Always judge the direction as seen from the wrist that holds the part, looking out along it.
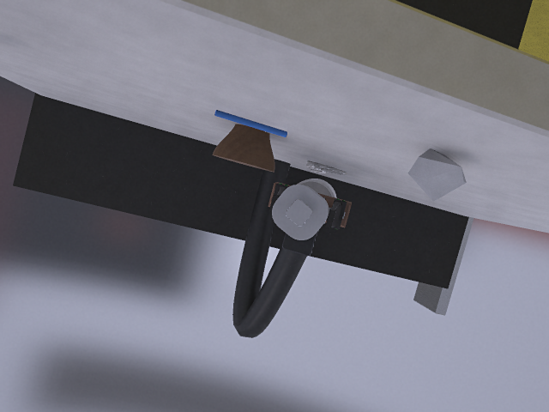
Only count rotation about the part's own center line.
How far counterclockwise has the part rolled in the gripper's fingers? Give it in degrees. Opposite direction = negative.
24
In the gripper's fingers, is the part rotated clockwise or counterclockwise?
Counterclockwise
